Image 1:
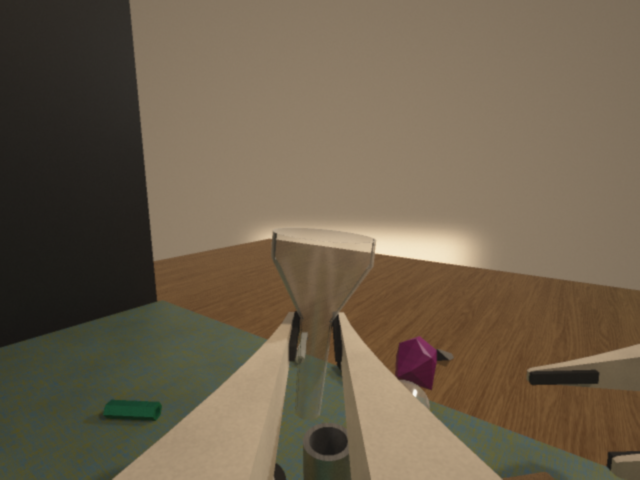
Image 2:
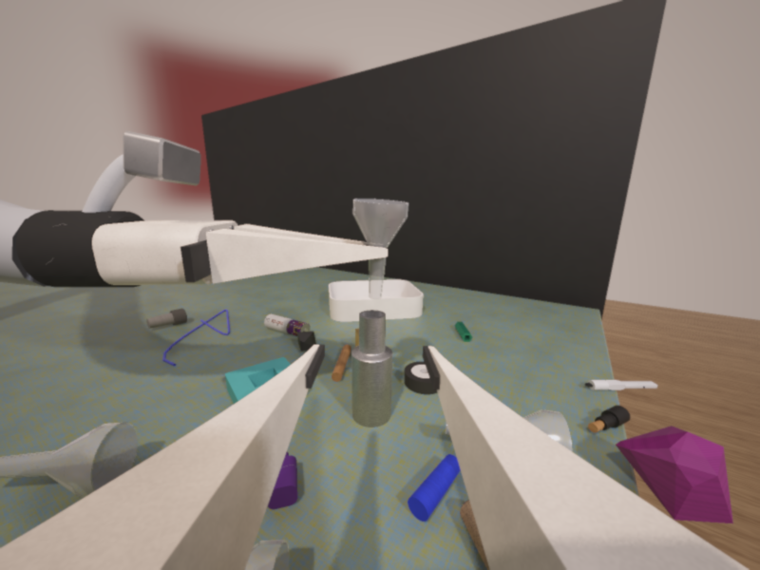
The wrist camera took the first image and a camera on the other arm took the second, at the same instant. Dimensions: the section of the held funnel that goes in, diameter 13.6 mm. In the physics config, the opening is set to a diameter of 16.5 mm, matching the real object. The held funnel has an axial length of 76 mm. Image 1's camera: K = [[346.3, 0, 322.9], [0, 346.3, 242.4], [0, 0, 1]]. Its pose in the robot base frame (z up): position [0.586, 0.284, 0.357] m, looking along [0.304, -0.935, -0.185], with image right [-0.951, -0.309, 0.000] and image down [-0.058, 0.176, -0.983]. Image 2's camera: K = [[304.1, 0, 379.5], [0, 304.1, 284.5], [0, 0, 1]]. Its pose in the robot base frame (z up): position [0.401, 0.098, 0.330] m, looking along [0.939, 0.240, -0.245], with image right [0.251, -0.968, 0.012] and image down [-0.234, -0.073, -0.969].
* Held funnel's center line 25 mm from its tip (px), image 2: [376, 267]
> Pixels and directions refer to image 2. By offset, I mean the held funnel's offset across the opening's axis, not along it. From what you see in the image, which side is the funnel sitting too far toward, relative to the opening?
The right
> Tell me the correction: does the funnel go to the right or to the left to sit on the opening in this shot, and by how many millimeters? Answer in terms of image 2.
To the left, 2.1 millimeters
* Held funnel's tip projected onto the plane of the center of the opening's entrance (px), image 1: [307, 436]
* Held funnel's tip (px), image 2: [375, 296]
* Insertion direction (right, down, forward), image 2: [-0.01, 0.97, 0.24]
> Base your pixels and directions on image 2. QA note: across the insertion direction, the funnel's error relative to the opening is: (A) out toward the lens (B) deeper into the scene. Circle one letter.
B
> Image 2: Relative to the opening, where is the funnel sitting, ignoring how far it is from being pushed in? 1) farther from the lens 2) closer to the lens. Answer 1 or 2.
1
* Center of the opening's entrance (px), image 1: [328, 440]
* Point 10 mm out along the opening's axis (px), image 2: [372, 302]
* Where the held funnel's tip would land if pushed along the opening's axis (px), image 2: [374, 310]
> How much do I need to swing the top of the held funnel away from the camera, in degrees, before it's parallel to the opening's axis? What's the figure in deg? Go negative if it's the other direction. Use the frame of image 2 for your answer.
+5
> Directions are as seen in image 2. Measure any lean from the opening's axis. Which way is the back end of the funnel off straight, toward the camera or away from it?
Toward the camera, by 5°.
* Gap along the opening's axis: 11.9 mm
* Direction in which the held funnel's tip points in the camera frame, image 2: [-0.06, 0.94, 0.33]
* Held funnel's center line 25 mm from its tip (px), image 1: [312, 356]
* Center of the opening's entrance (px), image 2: [372, 314]
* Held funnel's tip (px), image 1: [307, 411]
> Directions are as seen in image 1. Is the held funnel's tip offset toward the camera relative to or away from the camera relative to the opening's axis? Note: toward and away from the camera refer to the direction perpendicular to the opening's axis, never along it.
Away
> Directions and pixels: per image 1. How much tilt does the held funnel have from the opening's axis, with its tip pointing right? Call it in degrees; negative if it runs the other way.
-6
